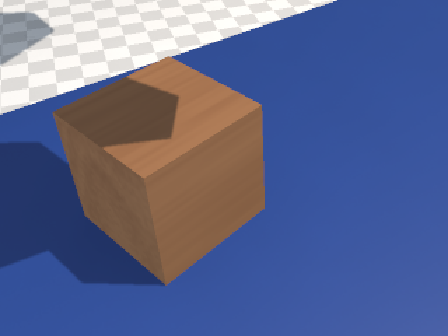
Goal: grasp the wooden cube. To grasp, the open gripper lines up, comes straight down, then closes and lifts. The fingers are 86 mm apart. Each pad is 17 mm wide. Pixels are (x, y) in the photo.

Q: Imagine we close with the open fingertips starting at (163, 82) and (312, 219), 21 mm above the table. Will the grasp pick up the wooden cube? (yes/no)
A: yes
